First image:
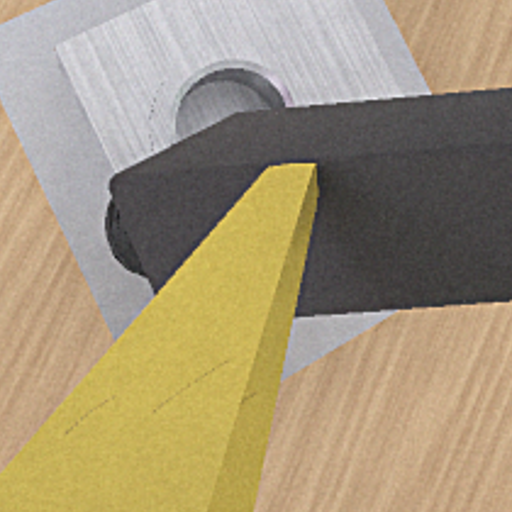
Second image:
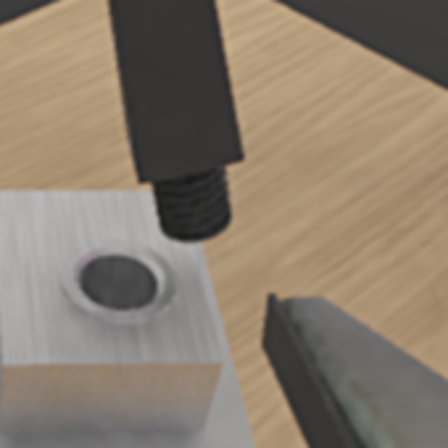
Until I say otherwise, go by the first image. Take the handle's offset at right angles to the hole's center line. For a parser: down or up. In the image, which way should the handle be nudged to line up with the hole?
up

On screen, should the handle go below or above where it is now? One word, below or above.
above

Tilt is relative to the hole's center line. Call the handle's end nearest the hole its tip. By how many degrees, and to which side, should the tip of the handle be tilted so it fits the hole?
18.0° to the right

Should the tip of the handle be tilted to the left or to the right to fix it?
The tip should be tilted to the right.

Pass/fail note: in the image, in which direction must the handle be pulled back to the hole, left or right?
Right
